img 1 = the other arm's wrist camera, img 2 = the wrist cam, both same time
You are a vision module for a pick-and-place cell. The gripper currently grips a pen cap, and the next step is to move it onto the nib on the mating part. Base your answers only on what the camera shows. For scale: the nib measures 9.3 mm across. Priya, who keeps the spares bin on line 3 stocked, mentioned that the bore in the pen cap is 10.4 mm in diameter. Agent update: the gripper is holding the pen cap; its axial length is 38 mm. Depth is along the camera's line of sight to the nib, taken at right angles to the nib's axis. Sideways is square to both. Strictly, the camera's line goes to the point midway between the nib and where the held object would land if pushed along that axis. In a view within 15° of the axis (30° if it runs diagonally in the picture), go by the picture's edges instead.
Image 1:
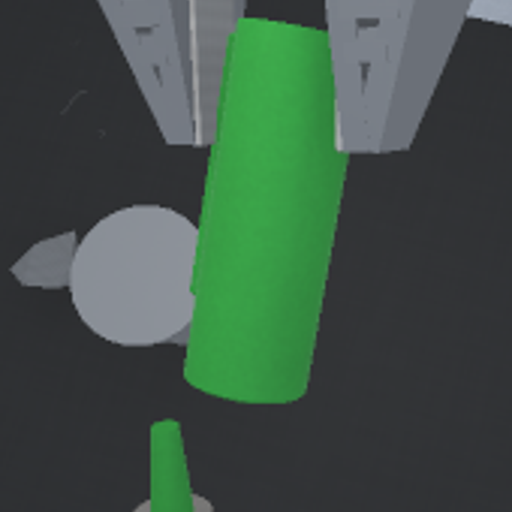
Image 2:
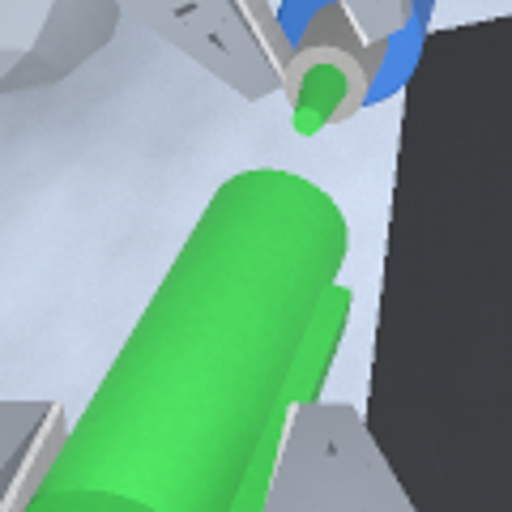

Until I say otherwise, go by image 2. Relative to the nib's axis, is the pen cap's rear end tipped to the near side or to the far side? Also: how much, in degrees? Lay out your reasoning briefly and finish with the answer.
If it were straight, the pen cap would be seen about 28° from end-on
It's seen about 40° from end-on
Its rear end leans 40 - 28 = 12° to the far side, so its leading end points to the near side
So: far side, 12°
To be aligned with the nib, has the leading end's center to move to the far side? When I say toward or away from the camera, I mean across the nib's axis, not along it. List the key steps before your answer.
Image 2: leading end at (278, 227), nib at (307, 121)
Image 1: leading end at (245, 383), nib at (165, 426)
Let g be the gap along the axis, d the offset away from image 2's camera, and s the offset to the right in image 2
s ≈ 1.7 mm
In image 2 it looks 10.1 mm out along the axis: 0.4 g + 0.92 d - 0.02 s = 10.1
In image 1 it looks 3.7 mm out along the axis: 0.91 g + 0.16 d + 0.39 s = 3.7
Solving: g = 1.5 mm, d = 10.4 mm
So: no
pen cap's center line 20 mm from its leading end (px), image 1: (274, 206)
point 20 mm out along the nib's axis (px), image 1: (149, 237)
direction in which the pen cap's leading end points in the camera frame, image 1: [-0.19, 0.96, 0.19]
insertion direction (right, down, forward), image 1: [0.00, 0.95, 0.30]
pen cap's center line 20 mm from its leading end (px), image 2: (204, 375)
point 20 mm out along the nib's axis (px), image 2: (262, 213)
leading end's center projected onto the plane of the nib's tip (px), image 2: (282, 220)
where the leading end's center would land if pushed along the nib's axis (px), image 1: (245, 396)
